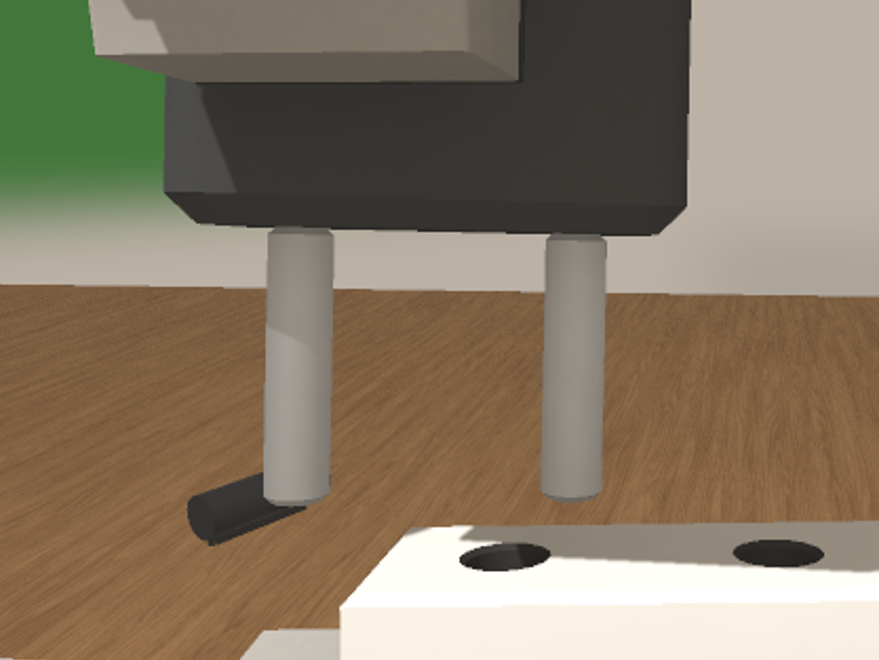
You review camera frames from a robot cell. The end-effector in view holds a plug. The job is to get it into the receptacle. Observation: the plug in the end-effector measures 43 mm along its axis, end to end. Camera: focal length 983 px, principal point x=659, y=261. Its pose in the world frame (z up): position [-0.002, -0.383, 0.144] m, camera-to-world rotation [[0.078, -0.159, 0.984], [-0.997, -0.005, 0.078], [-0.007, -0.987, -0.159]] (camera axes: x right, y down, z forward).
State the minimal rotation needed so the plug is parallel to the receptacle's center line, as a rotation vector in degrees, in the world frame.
[-2, 0, 0]

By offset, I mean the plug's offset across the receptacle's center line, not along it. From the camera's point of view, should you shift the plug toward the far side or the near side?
The near side

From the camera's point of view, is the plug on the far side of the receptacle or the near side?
The far side

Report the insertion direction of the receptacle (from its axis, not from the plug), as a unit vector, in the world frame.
[-0.14, -0.02, -0.99]

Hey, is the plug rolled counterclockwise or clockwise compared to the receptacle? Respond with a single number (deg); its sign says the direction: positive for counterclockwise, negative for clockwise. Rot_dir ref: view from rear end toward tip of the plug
8

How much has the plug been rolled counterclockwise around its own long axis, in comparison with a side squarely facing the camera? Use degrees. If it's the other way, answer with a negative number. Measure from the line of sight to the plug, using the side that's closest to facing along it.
-4

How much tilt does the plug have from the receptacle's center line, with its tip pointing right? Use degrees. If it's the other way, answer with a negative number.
-2

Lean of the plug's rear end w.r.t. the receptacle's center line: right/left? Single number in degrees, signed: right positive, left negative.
2

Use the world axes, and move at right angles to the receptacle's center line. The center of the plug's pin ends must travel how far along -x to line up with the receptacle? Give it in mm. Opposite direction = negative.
0.0
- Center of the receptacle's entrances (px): x=641, y=554
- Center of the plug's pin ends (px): x=436, y=498
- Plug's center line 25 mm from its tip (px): x=443, y=144
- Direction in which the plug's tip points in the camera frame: [-0.02, 1.00, 0.01]
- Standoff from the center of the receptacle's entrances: 3.8 mm
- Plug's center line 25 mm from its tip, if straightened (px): x=430, y=144
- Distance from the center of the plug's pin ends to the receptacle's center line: 14.6 mm
